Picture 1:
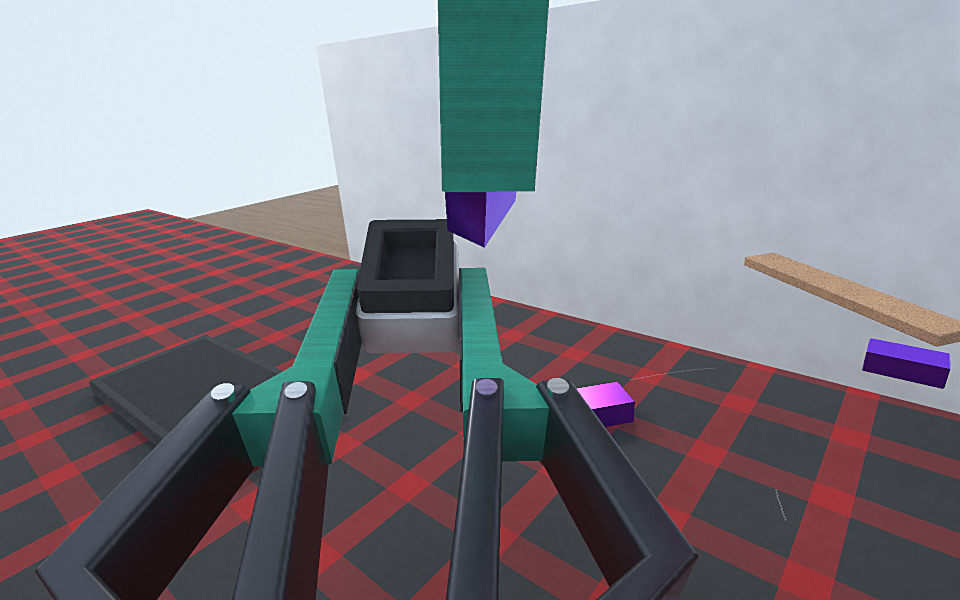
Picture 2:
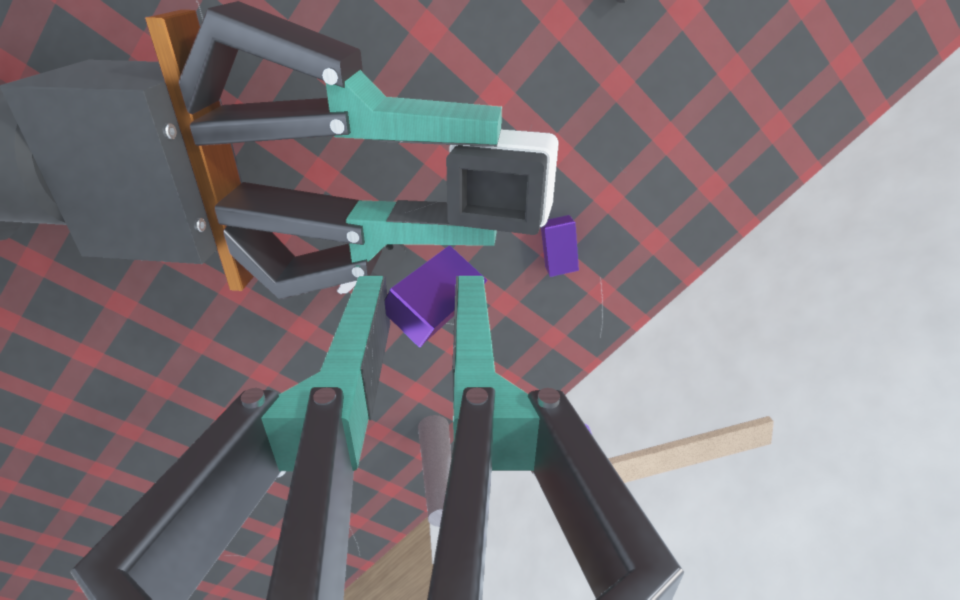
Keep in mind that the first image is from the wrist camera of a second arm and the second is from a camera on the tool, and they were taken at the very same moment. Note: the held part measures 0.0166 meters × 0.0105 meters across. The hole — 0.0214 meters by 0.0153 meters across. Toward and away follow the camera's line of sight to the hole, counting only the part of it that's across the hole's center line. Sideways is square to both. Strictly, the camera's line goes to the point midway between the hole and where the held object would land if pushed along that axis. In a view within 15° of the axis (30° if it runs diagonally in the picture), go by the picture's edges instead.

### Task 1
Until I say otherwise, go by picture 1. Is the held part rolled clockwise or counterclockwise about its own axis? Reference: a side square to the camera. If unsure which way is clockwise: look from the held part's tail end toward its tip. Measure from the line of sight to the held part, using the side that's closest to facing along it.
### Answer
clockwise
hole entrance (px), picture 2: (493, 195)
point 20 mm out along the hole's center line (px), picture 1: (402, 191)

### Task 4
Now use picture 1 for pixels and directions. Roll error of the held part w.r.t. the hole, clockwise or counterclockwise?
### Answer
clockwise

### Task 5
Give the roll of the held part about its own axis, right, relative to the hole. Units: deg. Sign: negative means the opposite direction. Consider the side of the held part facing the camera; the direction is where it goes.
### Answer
-30

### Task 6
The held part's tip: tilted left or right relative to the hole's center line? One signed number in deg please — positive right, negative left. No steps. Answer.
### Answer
1
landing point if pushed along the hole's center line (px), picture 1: (480, 265)

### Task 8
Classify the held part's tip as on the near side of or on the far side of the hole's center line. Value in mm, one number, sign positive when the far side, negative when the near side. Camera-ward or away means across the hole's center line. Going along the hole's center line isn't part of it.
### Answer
-7

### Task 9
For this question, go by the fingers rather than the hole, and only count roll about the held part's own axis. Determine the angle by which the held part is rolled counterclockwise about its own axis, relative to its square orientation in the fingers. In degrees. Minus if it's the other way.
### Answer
-31
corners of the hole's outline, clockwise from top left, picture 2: (461, 169), (527, 176), (524, 220), (461, 213)
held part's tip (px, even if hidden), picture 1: (481, 216)
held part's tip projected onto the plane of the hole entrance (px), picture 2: (474, 247)

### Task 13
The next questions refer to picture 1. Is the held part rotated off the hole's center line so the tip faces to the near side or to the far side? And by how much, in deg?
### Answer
far side, 17 degrees

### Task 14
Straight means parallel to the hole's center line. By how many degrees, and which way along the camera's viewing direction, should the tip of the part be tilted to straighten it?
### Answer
17° toward the camera
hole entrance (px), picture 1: (408, 252)
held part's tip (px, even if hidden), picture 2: (462, 271)

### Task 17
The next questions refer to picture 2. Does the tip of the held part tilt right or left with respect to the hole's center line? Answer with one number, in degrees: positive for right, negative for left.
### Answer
16

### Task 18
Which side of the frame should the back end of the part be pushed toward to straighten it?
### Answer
Right
